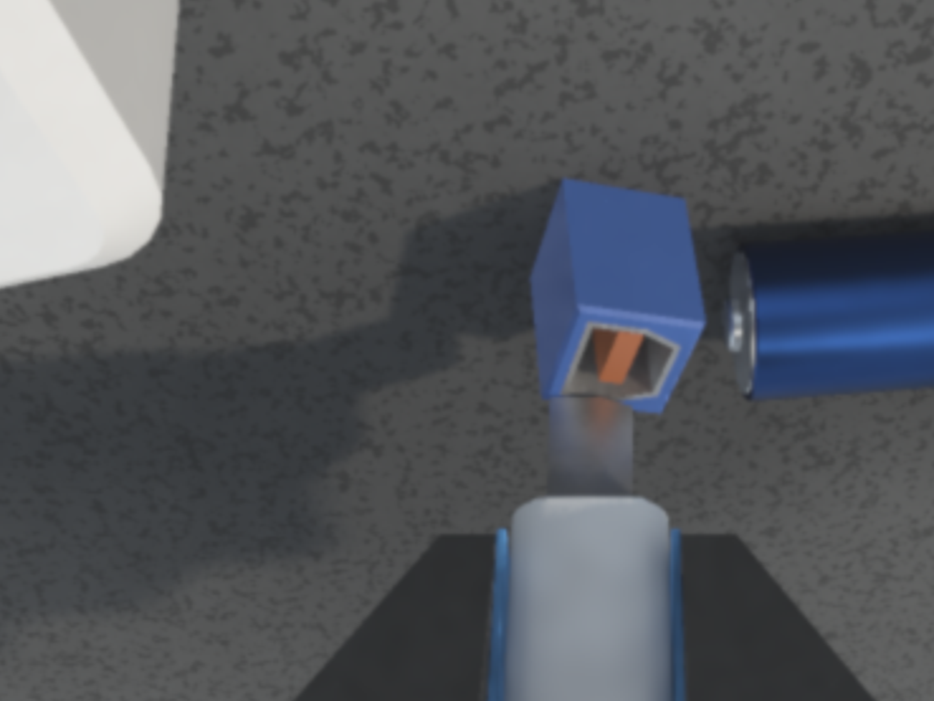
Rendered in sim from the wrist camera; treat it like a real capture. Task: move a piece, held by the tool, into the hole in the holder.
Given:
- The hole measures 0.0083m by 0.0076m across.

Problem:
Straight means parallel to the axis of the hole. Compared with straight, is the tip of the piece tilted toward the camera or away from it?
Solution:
The tip is tilted 2° away from the camera.

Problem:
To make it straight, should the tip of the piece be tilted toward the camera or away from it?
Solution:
The tip should be tilted 2° toward the camera.

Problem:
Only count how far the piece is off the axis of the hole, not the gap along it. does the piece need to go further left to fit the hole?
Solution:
no

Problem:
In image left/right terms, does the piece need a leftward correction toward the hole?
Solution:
No

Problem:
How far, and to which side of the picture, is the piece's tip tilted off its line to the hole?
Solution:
5° to the right

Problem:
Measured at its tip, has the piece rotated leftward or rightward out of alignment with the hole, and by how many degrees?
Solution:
Rightward, 5°

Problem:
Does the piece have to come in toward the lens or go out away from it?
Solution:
in

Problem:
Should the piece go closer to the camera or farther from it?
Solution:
Closer

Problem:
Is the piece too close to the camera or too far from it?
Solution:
Too far

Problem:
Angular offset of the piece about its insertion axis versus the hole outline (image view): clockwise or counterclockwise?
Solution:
counterclockwise
